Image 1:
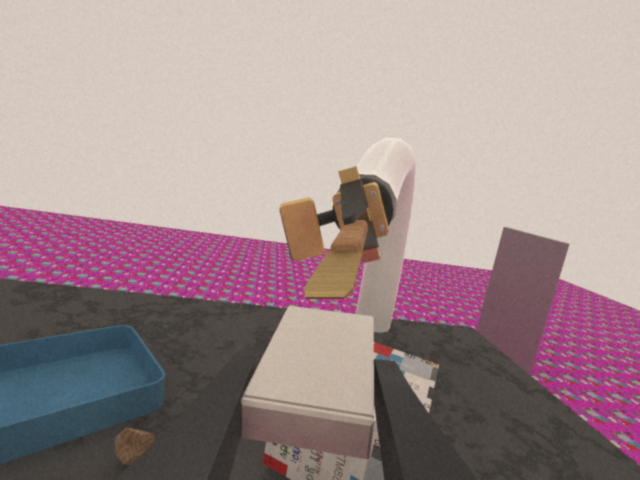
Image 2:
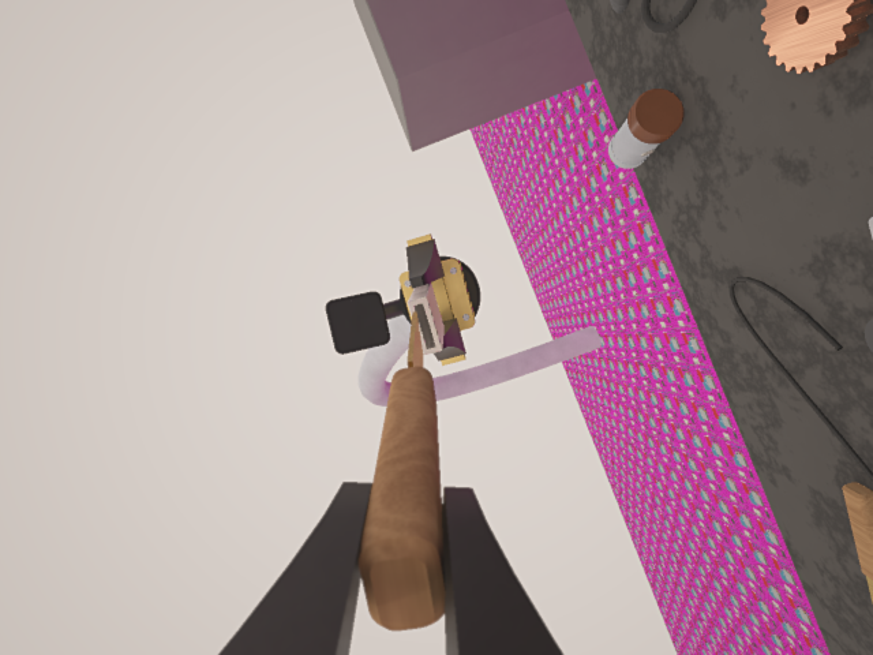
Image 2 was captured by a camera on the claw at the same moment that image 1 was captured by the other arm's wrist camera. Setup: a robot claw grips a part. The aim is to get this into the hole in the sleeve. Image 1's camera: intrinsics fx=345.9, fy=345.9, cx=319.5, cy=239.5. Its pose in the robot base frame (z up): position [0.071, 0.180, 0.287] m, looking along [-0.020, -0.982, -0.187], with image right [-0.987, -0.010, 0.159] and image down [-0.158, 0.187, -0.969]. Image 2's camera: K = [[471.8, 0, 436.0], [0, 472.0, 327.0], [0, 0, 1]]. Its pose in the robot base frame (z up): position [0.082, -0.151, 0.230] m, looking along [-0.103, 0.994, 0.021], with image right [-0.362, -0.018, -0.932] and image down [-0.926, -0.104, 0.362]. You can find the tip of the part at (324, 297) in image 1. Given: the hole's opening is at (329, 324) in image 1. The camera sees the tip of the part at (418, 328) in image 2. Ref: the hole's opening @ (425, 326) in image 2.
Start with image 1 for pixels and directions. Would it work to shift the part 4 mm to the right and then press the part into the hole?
Not yet. Swing the part's rear end 3 degrees to the left and 2 degrees toward the viewer, pivoting on its tip. Turn it 8 degrees anticlockwise, as seen from its rear end. Then make that move, and slide it straight in.

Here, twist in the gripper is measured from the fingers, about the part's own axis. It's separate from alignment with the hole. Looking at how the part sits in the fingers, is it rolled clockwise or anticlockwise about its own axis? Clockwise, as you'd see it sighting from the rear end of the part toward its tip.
Anticlockwise
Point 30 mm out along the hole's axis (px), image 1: (337, 287)
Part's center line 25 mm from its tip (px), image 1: (334, 276)
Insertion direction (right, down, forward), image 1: [-0.14, 0.27, -0.95]
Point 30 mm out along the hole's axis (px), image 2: (420, 344)
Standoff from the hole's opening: 17 mm
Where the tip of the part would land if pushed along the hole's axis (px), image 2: (420, 319)
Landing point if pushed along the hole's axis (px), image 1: (317, 320)

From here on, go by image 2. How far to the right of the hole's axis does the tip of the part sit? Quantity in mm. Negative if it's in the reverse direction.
-2

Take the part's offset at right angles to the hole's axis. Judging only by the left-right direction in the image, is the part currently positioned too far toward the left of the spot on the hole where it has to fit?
Yes
